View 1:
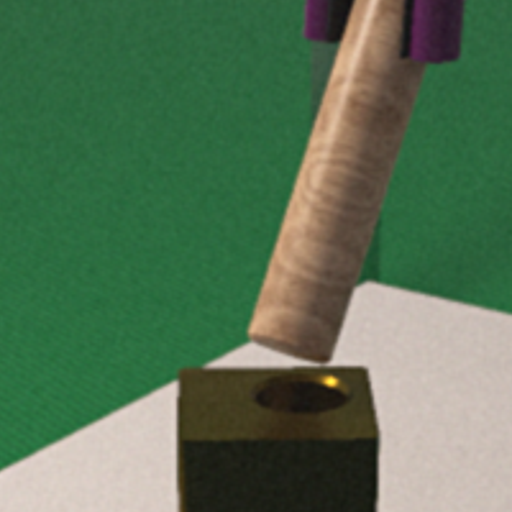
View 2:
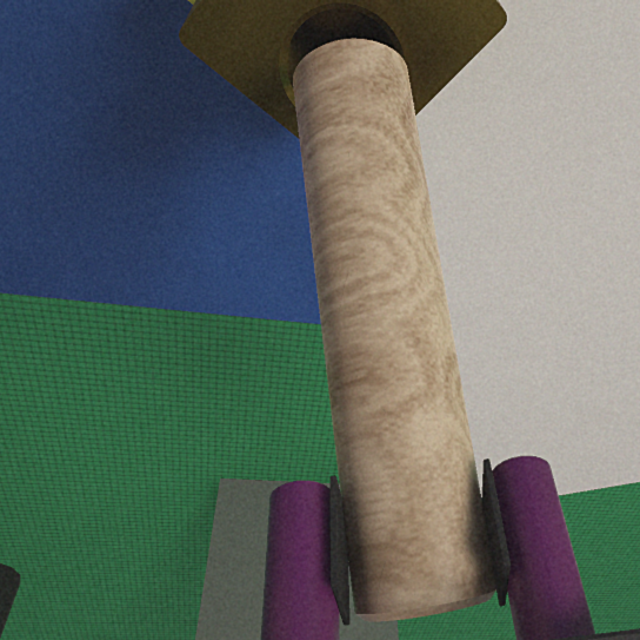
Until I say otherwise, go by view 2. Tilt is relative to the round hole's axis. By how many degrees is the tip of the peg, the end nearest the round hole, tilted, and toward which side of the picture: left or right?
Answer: 5.3° to the left
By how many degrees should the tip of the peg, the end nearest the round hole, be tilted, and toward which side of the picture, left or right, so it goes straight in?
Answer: 5.3° to the right
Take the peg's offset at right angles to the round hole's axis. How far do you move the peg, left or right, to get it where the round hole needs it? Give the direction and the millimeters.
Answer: 2 mm left
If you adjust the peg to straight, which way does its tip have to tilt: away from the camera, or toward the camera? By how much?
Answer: Away from the camera, 31.5 degrees
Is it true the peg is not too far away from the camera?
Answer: Yes
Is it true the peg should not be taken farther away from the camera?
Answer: No
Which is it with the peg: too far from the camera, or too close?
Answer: Too close to the camera, 4 mm.
